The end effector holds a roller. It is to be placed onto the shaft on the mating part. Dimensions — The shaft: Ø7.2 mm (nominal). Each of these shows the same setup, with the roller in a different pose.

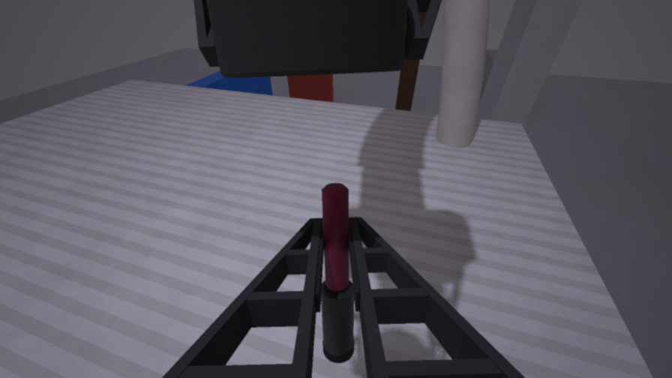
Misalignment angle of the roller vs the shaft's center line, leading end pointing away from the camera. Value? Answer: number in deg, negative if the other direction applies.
4
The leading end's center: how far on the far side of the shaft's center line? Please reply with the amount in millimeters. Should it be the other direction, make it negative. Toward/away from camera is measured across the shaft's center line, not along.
2

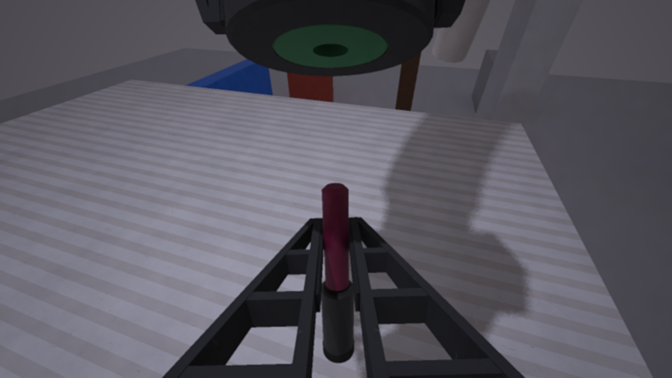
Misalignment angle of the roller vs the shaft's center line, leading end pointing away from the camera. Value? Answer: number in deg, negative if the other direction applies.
-11
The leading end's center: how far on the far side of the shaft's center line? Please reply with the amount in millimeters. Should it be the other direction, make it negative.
-4

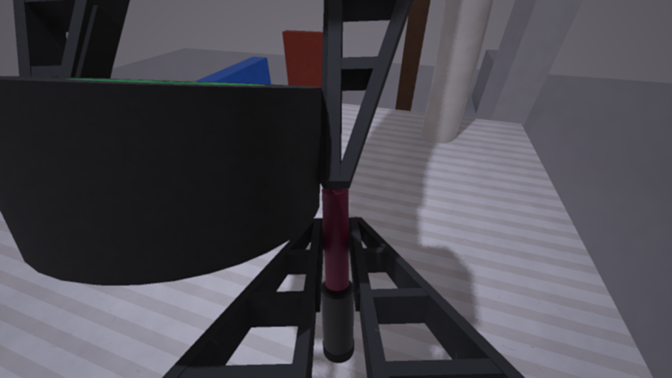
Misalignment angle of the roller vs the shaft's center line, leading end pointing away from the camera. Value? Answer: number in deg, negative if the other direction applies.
3
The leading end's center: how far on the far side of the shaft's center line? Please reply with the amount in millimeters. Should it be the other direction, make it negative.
-19

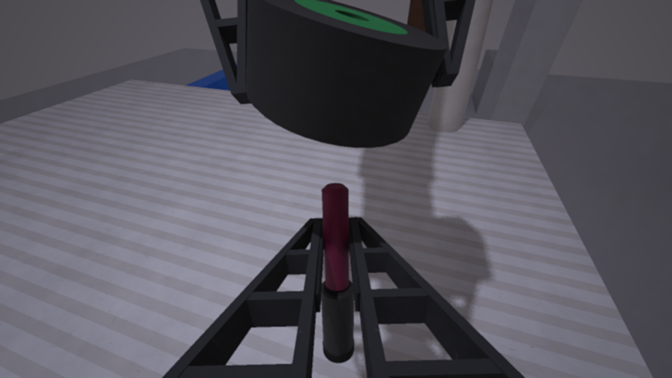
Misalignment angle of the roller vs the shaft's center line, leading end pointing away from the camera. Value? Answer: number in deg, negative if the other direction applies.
20
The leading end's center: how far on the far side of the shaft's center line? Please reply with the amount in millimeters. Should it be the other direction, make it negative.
4

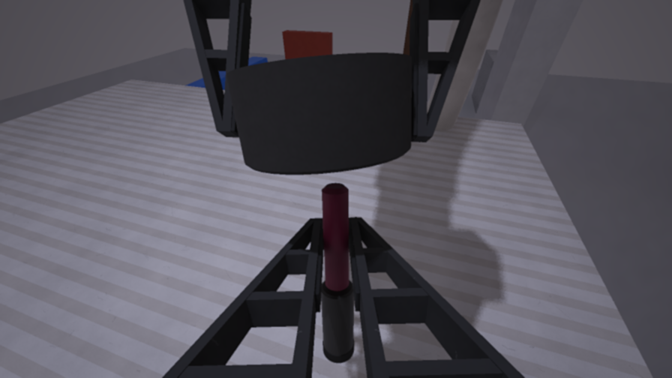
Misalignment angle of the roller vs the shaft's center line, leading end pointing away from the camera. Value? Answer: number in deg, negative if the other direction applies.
-1
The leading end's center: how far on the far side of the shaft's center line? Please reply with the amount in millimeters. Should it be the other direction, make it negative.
1

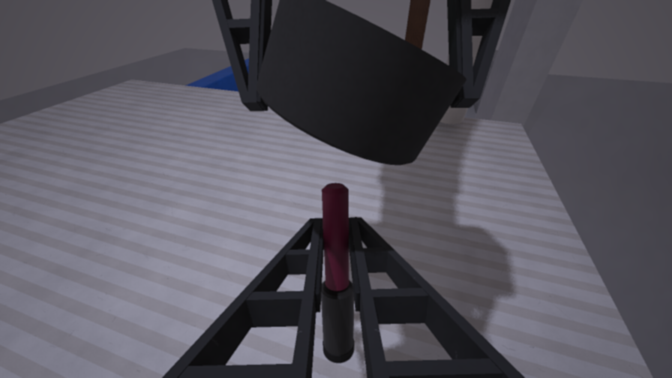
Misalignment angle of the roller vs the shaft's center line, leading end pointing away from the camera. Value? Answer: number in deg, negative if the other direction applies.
10
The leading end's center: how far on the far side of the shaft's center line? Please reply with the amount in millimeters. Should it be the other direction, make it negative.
0

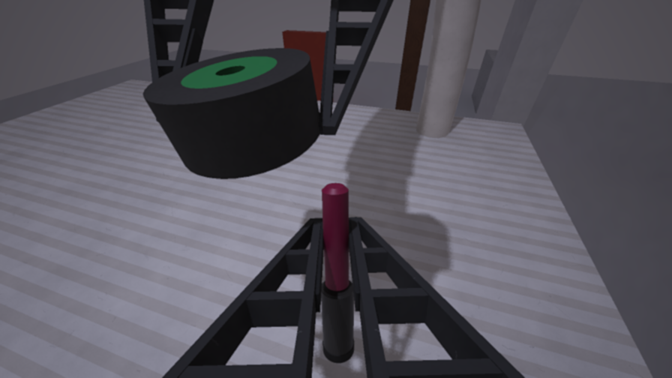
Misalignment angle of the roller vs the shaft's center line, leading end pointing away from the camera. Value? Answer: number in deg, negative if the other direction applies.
19
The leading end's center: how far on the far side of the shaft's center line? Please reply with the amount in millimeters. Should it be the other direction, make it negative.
18

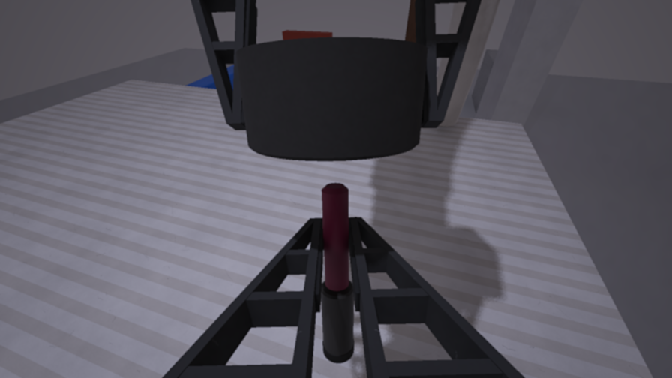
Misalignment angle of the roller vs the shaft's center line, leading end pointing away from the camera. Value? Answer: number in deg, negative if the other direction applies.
0
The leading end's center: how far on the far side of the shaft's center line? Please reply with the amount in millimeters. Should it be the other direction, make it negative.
0
